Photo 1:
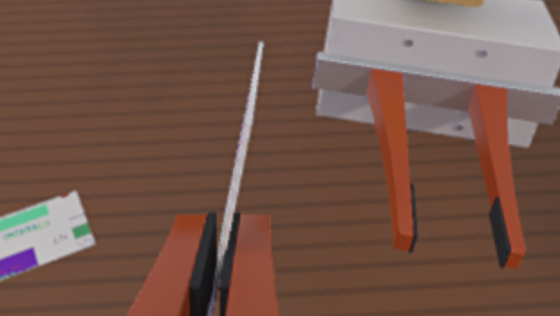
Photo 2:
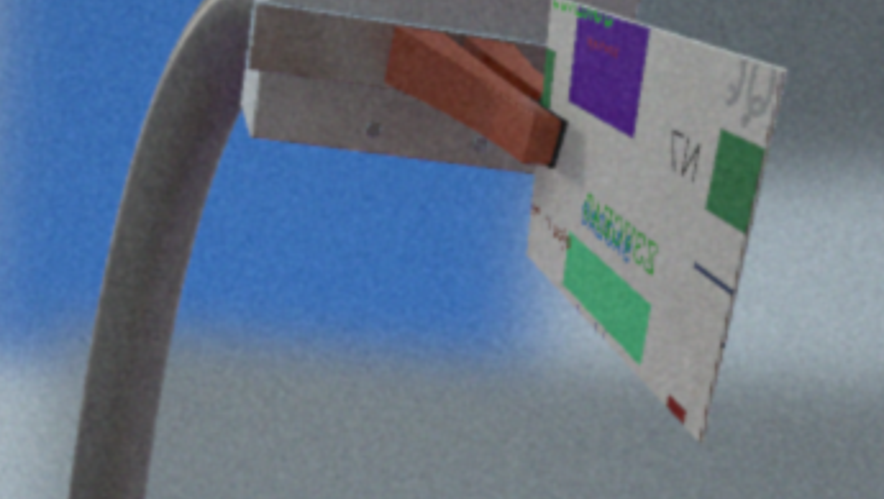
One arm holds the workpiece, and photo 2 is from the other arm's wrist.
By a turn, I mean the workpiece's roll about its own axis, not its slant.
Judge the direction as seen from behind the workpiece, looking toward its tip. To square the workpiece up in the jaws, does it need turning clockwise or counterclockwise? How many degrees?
Counterclockwise, 11.5°

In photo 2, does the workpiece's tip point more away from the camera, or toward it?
Toward

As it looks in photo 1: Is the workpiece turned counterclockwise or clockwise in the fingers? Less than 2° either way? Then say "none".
Clockwise

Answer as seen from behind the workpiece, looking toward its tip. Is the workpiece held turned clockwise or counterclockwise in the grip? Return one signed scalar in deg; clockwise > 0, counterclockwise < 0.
11.5

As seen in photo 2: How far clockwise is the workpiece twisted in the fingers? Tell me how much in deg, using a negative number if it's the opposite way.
-11.5
